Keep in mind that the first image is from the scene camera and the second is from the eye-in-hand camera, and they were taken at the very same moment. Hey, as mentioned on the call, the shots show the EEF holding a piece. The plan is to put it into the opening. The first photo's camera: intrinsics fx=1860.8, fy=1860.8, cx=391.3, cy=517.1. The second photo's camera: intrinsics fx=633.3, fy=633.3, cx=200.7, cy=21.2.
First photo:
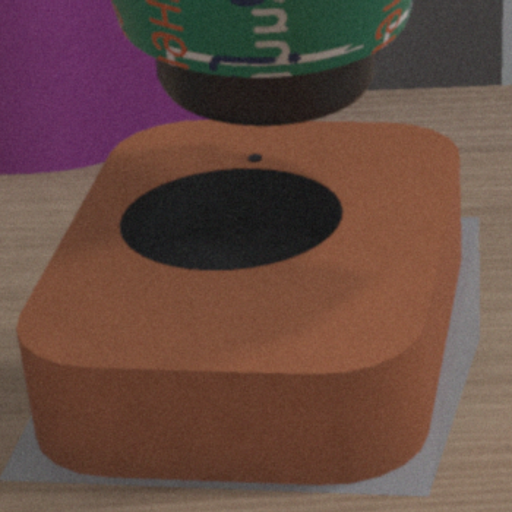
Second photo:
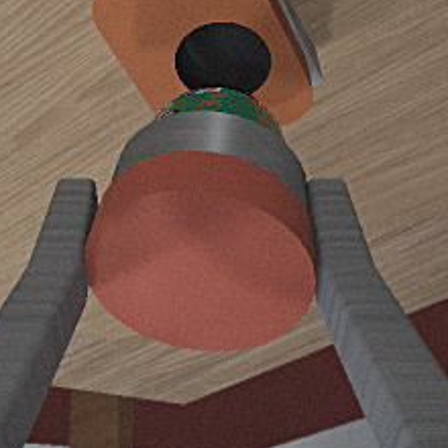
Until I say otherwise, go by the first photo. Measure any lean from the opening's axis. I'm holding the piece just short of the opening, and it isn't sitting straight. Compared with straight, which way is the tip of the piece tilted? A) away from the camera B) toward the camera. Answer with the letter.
A
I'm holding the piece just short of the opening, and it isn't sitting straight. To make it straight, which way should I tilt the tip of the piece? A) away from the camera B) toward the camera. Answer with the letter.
B
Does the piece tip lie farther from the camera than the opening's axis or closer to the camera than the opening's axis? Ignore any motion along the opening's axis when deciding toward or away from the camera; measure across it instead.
farther
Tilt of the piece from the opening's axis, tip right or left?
left
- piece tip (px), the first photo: [267, 75]
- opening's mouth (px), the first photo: [231, 217]
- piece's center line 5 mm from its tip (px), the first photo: [265, 40]
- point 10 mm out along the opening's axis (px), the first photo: [224, 147]
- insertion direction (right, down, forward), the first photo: [0.04, 0.81, 0.59]
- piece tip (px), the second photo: [219, 121]
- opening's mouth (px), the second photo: [222, 63]
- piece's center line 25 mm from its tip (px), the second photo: [211, 181]
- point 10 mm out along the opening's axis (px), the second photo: [222, 82]
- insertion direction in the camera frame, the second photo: [0.04, -0.52, 0.85]
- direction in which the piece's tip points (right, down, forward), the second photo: [0.11, -0.48, 0.87]
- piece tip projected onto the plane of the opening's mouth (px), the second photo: [220, 87]
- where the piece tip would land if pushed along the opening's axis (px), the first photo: [276, 190]
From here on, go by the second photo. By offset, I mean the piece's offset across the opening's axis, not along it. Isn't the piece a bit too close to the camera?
No
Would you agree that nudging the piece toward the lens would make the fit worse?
No
